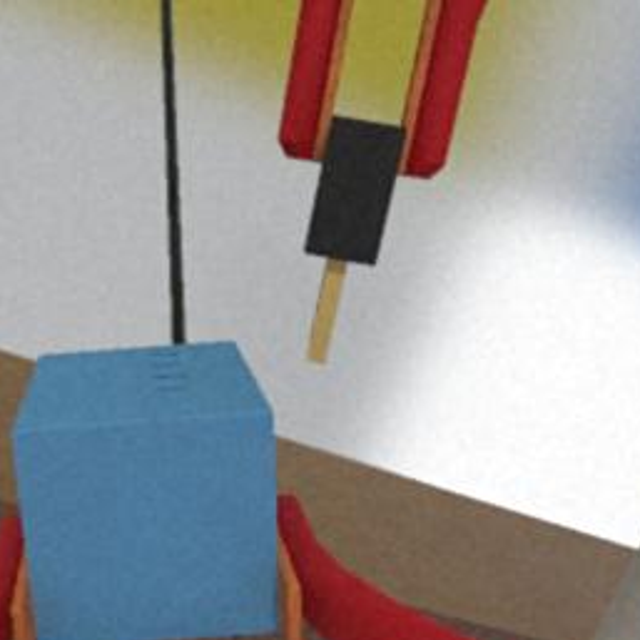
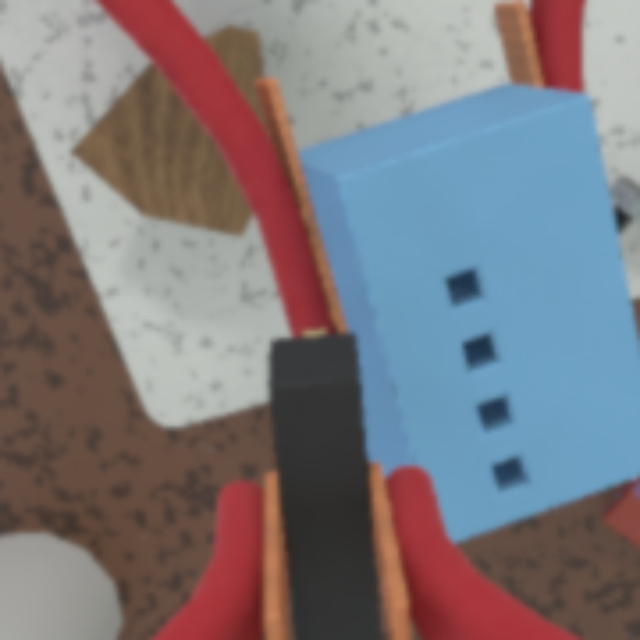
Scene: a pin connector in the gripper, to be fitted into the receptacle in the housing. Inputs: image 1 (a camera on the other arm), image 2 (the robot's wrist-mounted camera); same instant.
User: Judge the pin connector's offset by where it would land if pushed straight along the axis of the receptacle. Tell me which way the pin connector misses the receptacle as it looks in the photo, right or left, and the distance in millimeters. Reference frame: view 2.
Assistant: Left, 20.4 millimeters
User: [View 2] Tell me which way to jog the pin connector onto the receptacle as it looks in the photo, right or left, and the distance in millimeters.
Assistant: Right, 20.4 millimeters
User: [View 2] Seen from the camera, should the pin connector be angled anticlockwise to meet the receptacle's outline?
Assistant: Yes
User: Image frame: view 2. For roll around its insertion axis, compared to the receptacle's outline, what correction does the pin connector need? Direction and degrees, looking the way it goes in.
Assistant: Counterclockwise 10°
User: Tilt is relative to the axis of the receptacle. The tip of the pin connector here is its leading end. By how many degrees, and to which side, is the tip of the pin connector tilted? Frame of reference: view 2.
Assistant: 13° to the right
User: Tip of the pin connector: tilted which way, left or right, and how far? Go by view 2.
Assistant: 13° to the right
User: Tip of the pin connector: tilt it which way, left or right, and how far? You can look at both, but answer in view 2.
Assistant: 13° to the left
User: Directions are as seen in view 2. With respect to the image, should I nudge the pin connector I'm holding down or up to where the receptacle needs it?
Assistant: up
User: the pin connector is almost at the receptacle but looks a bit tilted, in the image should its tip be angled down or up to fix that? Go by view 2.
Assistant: its tip should be angled down.
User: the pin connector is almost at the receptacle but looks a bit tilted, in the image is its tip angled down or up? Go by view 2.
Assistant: its tip is angled up.
